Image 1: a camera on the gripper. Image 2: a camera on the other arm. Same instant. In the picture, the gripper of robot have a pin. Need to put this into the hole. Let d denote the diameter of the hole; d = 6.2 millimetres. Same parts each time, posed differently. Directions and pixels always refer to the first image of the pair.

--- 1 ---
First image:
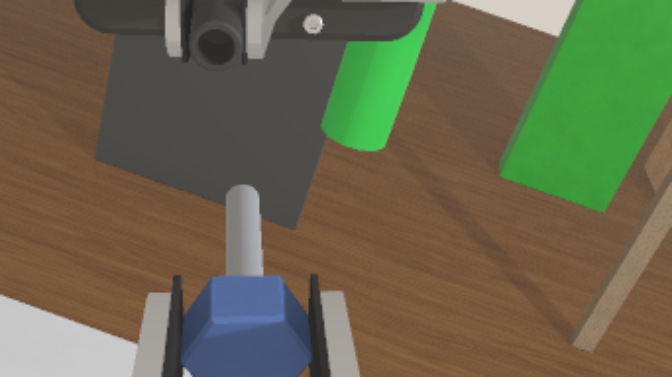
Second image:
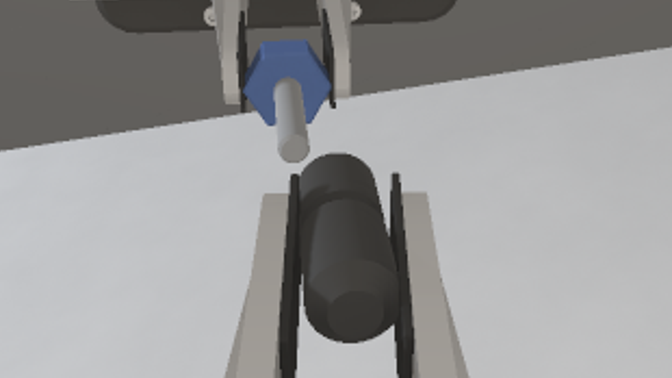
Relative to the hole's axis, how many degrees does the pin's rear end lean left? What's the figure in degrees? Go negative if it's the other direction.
-1

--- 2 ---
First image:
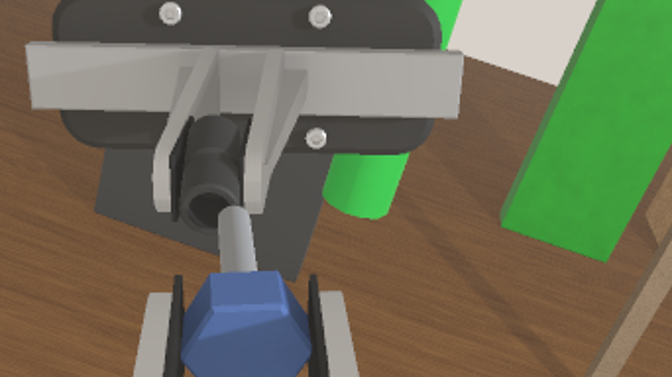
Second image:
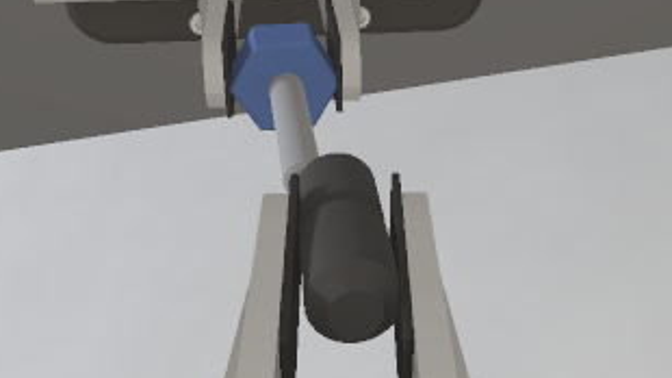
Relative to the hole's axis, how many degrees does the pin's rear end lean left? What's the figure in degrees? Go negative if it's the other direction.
-3

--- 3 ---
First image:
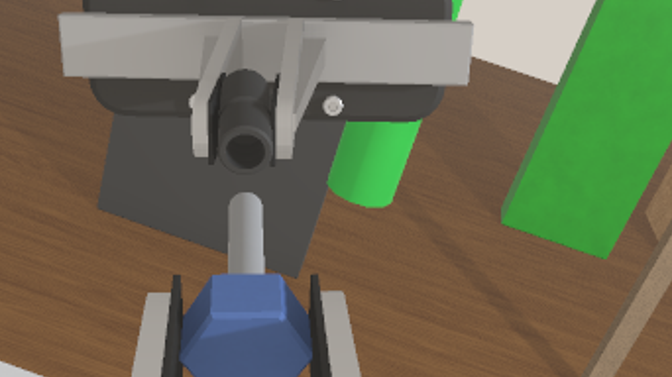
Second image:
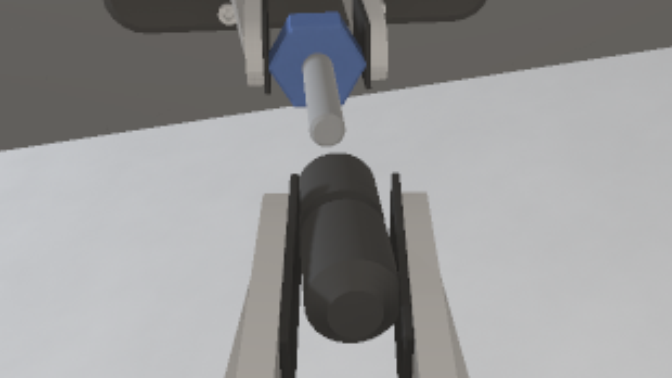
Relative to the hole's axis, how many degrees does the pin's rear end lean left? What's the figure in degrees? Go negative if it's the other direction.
0

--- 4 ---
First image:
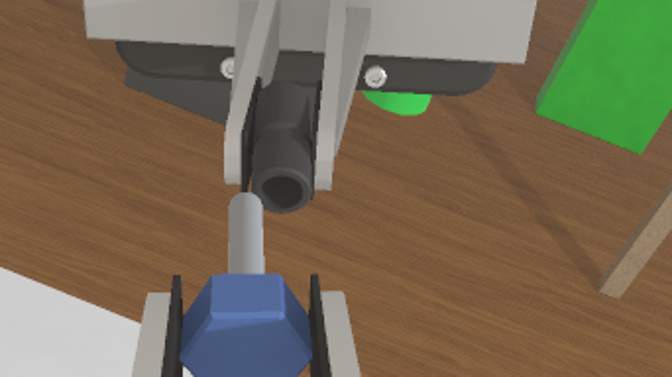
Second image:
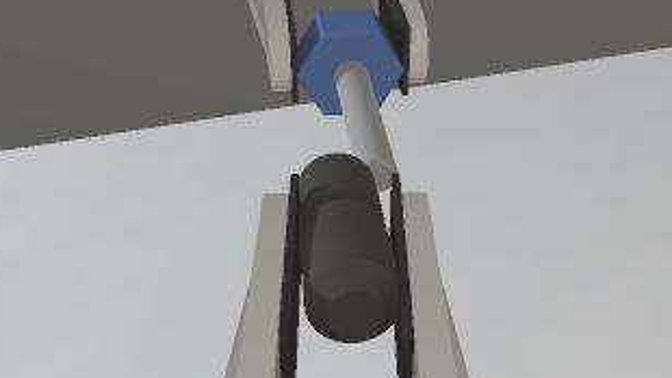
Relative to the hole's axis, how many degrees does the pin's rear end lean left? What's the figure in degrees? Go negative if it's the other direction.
-2

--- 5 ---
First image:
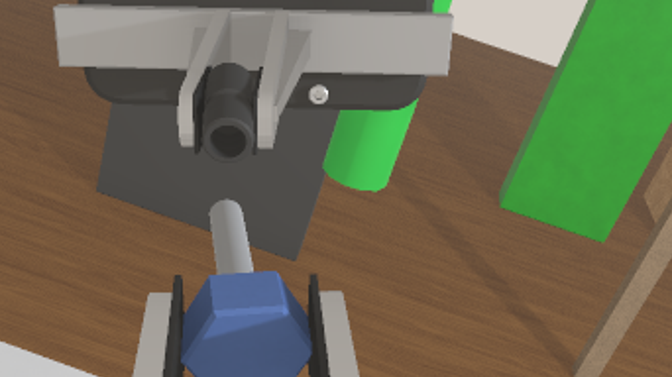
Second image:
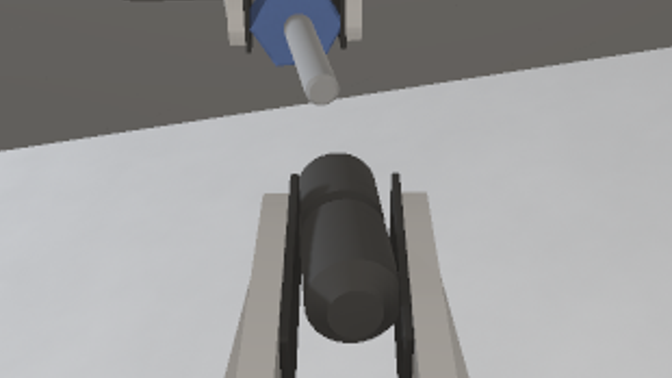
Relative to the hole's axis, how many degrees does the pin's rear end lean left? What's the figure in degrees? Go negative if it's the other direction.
-6
